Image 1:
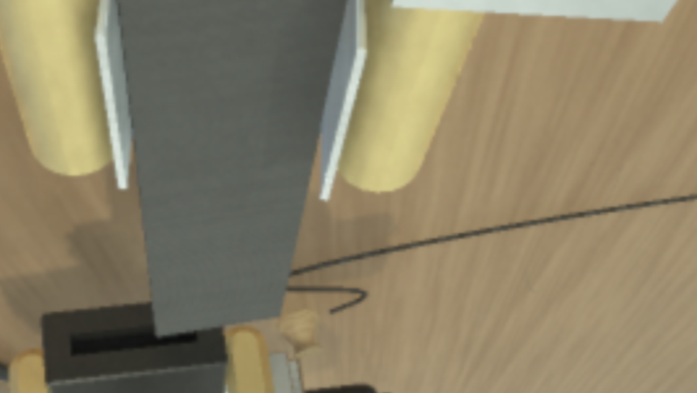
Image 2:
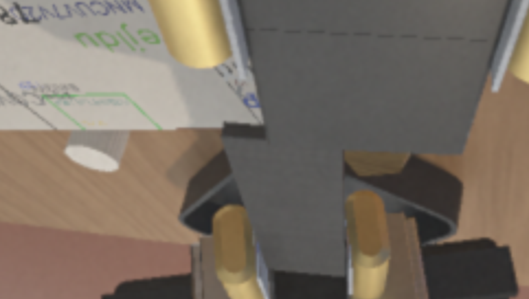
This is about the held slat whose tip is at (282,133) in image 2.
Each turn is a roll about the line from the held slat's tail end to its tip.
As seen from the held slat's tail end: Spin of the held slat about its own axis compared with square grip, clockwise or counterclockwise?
Counterclockwise

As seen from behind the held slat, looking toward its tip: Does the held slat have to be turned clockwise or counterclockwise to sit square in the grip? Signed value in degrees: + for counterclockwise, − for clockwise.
-13
